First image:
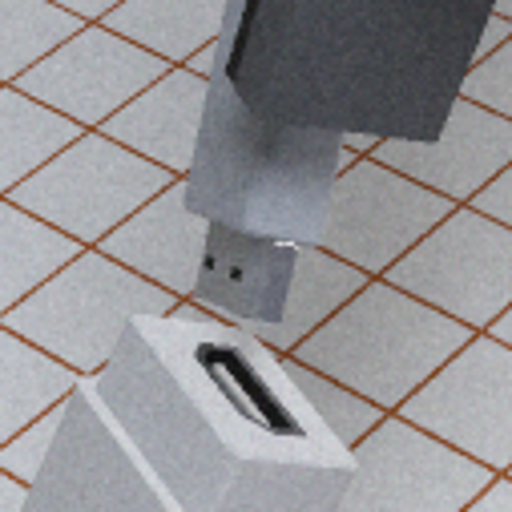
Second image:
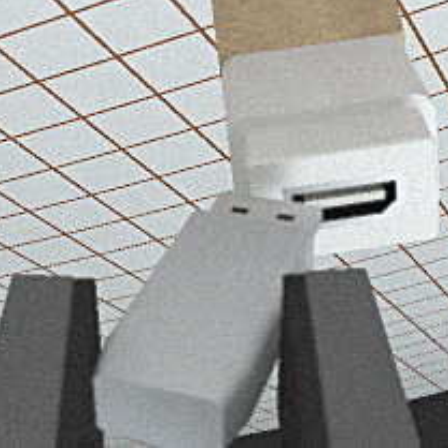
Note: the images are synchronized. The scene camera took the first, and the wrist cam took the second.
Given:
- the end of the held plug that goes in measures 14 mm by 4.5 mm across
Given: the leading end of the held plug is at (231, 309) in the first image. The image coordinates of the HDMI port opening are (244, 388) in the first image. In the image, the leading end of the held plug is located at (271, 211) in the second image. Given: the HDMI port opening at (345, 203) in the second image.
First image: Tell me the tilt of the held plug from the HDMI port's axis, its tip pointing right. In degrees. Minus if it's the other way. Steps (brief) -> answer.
Tip at (231, 309)
10 mm back along its center line: (251, 219)
If it were straight, that would be at (268, 232)
The difference has a component of 21.0 px left
At about 9.37 px/mm, that's 21.0 / 9.37 = 2.2 mm
Its tail end leans asin(2.2 / 10) = 13° that way, so its tip points right
So: 13
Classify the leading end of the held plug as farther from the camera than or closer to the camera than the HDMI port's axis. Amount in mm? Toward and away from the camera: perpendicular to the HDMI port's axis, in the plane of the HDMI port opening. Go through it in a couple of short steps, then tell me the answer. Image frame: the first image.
The first image: tip at (231, 309), HDMI port at (244, 388)
The second image: tip at (271, 211), HDMI port at (345, 203)
Let g be the gap along the axis, d the offset away from the first image's camera, and s the offset to the right in the first image
s ≈ -4.9 mm
In the first image it looks 7.2 mm out along the axis: 0.91 g + 0.41 d = 7.2
In the second image it looks -1.5 mm out along the axis: 0.52 g - 0.65 d - 0.56 s = -1.5
Solving: g = 3.7 mm, d = 9.5 mm
So: farther, 9.5 mm
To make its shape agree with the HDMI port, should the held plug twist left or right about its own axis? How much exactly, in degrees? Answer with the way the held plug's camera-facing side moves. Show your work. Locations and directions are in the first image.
Across its tip, its midline runs from (213, 306) to (249, 312)
Matched to the HDMI port, that would run from (215, 306) to (247, 311)
So it's rolled about 7° left
So: right, 7°
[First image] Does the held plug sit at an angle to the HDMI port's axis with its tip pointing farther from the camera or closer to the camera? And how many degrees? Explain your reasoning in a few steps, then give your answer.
If it were straight, the held plug would be seen about 67° from end-on
It's seen about 83° from end-on
Its tail end leans 83 - 67 = 16° farther from the camera, so its tip points closer to the camera
So: closer, 16°
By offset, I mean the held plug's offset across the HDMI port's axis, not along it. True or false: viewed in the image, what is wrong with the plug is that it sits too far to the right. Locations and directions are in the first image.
False
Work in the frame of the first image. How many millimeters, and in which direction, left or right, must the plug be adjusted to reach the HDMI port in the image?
4.9 mm, right
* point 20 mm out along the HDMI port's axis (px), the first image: (321, 230)
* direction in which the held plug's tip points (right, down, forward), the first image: [-0.25, 0.94, 0.23]
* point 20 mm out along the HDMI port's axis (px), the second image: (367, 282)
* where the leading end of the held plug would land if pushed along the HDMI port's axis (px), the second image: (269, 198)
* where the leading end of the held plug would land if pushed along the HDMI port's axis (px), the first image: (218, 336)
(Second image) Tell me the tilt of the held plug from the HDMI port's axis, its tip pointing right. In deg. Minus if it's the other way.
20
